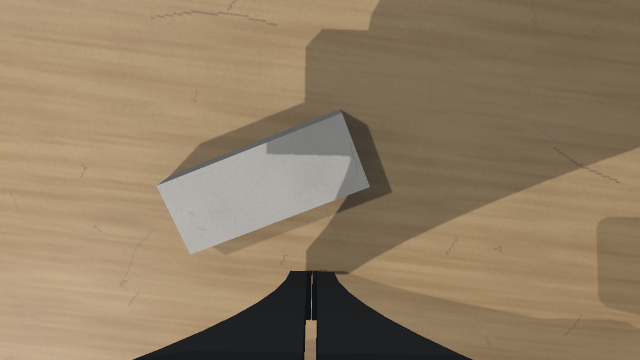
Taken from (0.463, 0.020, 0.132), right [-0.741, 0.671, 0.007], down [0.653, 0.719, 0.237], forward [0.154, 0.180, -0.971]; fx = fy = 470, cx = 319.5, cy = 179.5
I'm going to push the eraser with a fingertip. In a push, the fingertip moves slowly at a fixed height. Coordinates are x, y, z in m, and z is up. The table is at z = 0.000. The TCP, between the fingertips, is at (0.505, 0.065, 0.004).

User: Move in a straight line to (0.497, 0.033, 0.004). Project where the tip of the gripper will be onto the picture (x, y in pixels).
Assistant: (254, 185)

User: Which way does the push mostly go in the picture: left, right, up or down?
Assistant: up

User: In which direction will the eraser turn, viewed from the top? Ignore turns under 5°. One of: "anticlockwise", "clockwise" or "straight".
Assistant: clockwise
